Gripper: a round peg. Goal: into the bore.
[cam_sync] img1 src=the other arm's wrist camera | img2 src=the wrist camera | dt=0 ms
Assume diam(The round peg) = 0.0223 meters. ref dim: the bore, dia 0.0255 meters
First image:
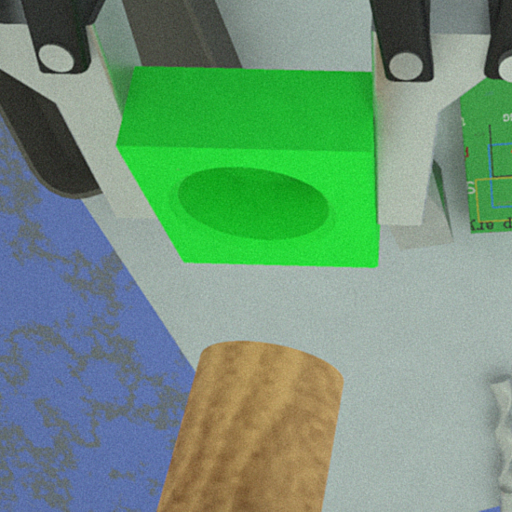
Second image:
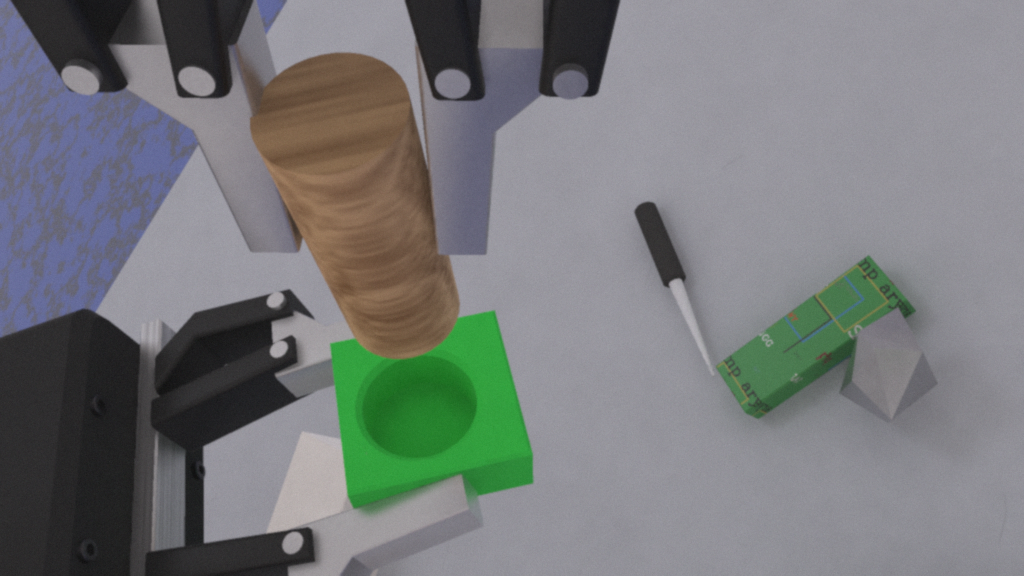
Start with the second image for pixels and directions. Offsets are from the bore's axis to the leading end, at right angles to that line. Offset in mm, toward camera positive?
-6.0 mm
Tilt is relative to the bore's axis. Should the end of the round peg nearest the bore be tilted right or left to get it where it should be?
left
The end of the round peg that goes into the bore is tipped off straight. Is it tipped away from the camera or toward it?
away
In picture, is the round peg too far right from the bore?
Yes
